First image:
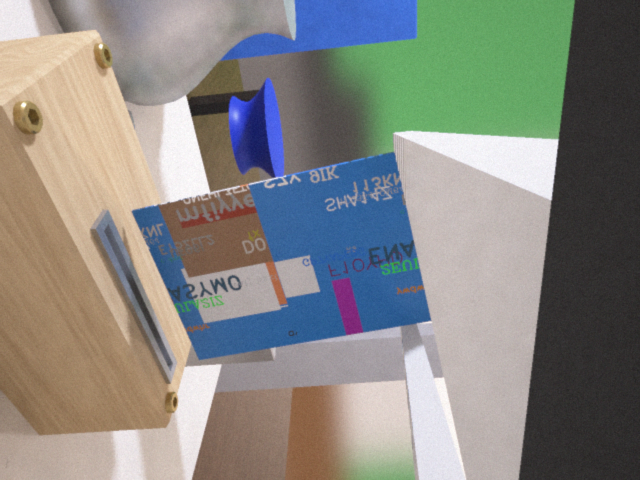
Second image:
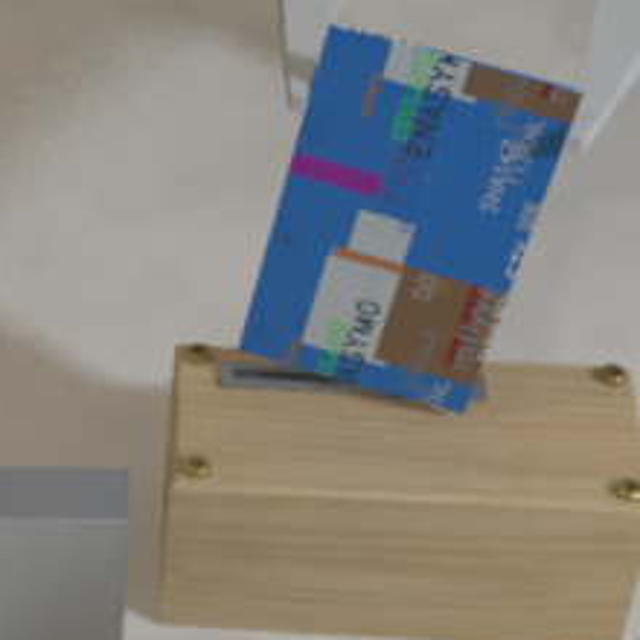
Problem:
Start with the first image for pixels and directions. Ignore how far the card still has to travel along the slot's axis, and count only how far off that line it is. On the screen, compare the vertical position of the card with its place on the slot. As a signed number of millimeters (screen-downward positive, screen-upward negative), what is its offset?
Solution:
-4 mm
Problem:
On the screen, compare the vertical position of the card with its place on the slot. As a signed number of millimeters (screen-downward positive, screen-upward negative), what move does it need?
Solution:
+4 mm
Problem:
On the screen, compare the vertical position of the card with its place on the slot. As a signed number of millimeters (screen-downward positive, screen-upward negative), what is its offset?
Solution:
-4 mm
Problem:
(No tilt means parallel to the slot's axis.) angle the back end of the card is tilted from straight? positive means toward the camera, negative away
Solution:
+5°
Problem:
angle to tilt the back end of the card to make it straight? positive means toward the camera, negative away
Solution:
-5°
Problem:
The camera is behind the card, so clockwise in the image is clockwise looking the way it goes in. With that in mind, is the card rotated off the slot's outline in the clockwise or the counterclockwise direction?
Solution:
It's rotated off in the clockwise direction.
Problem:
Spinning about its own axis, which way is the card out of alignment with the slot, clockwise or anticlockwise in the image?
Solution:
It's out clockwise.
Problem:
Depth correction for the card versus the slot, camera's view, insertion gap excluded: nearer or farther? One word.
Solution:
nearer
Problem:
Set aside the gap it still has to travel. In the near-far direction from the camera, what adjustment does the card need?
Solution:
Move it nearer the camera.
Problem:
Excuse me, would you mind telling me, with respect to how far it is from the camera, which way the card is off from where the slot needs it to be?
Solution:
Too far from the camera
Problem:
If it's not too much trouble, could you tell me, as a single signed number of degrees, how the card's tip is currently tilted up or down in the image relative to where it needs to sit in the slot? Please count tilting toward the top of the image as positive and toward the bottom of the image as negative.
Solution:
-6°
